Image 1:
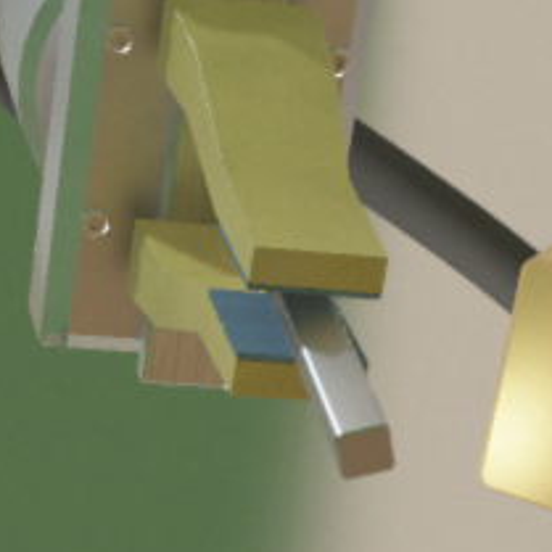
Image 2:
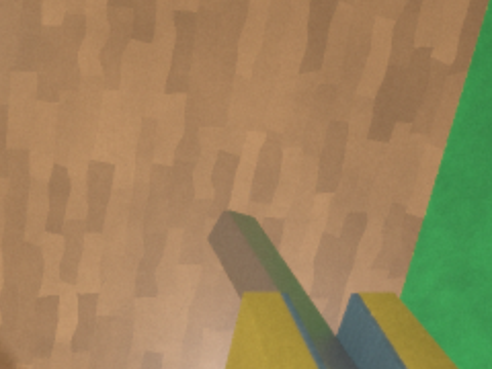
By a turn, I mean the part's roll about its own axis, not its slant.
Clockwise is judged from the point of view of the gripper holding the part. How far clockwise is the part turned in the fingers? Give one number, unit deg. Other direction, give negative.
19

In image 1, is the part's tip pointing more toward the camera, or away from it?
Toward

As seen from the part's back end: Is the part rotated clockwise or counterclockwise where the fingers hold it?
Clockwise

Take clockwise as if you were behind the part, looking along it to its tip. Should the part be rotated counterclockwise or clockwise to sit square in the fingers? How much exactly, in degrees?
19 degrees counterclockwise
